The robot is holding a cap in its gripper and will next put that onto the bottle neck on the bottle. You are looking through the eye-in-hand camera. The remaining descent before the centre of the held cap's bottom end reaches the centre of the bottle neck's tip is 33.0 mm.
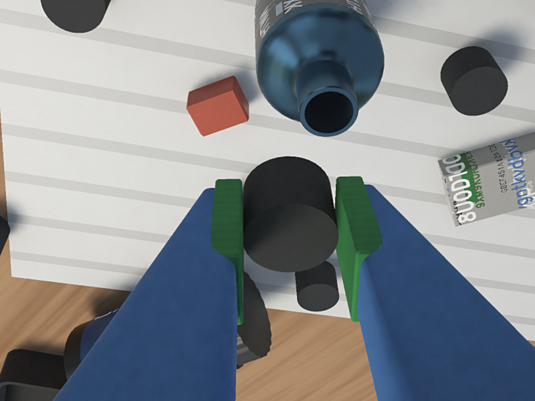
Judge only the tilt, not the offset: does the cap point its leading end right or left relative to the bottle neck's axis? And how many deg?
0°
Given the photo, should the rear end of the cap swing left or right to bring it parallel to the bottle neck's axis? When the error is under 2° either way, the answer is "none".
none
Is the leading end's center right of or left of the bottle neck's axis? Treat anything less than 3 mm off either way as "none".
left
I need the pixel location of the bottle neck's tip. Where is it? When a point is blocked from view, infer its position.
[328, 112]
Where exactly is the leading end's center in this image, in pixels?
[286, 190]
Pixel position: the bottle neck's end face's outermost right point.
[358, 108]
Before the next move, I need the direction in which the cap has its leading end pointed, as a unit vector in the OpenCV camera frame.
[-0.03, -0.65, 0.76]
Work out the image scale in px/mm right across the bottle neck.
3.7
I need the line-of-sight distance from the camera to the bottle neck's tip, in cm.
16.9 cm
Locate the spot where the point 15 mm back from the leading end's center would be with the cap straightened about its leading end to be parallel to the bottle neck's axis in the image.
[290, 234]
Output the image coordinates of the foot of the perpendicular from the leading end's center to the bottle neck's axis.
[343, 188]
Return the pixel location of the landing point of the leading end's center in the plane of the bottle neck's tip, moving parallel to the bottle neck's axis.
[280, 114]
